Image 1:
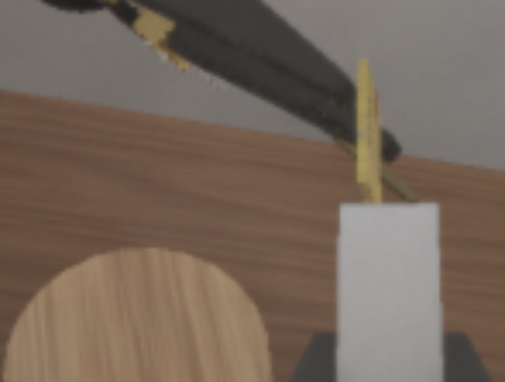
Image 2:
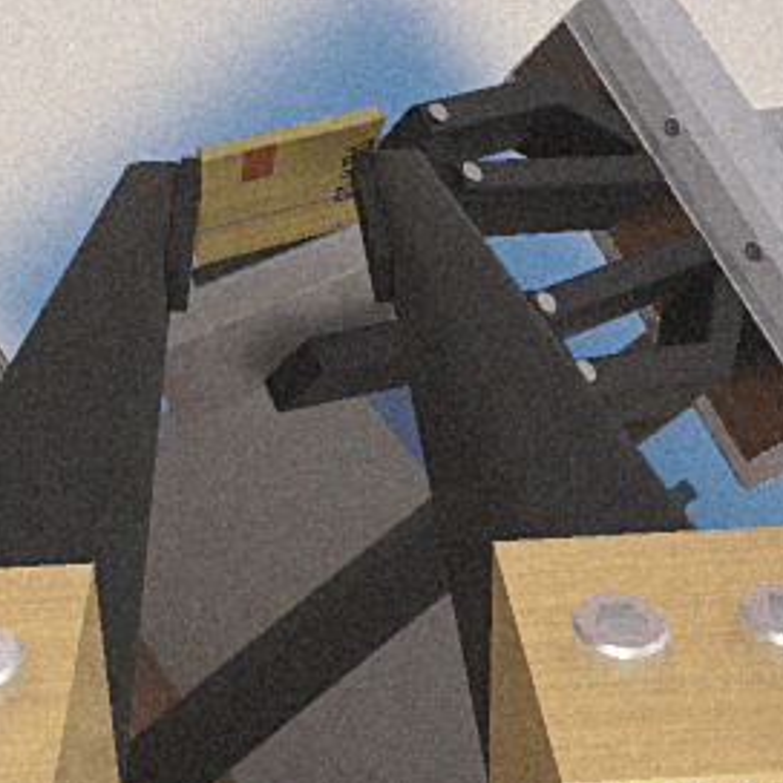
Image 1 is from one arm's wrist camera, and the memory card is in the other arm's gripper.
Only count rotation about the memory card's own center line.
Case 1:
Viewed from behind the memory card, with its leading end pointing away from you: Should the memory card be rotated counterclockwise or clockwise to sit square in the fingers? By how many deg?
15 degrees clockwise
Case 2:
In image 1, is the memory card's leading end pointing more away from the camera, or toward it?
toward
